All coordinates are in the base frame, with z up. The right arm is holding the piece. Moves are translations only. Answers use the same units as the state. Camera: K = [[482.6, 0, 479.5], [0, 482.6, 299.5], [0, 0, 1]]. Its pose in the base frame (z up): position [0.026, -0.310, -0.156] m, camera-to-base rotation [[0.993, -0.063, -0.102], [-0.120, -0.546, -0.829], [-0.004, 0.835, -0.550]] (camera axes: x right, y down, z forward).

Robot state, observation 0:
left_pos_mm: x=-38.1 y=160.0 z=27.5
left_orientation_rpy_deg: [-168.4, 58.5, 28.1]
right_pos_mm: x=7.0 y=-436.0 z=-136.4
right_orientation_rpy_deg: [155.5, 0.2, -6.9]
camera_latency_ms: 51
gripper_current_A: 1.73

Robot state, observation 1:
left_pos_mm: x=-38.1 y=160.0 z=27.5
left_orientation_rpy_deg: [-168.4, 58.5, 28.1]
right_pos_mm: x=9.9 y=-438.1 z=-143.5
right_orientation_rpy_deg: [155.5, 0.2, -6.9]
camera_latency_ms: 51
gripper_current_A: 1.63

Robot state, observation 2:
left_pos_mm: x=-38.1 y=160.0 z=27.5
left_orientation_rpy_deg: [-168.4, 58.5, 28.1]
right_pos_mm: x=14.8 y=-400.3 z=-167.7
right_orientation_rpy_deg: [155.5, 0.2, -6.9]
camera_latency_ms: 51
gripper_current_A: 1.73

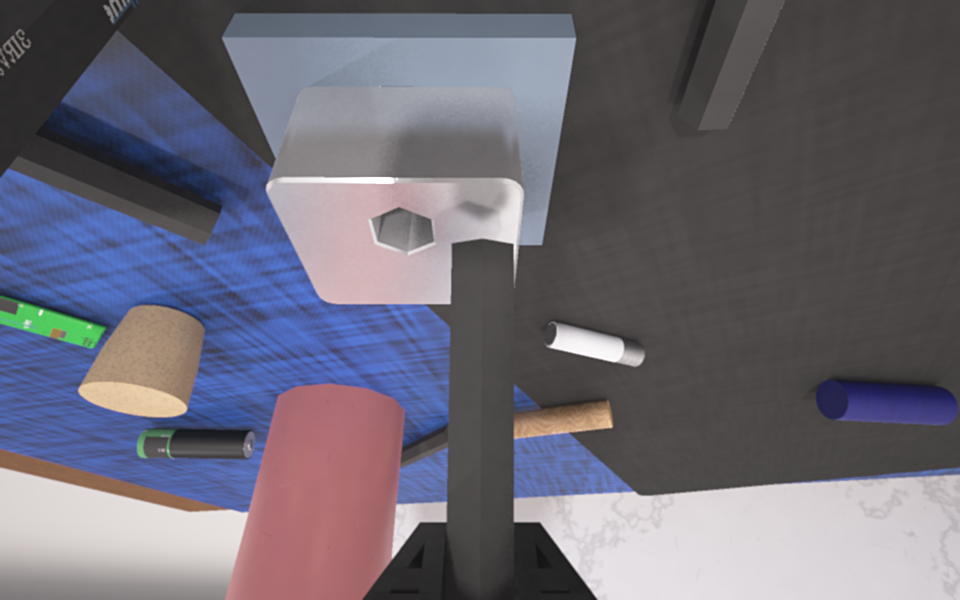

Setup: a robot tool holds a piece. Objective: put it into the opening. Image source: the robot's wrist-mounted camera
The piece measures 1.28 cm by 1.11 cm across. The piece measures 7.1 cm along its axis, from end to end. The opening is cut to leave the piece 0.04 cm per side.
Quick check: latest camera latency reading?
51 ms
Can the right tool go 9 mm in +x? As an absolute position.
x=23.8 y=-400.3 z=-167.7
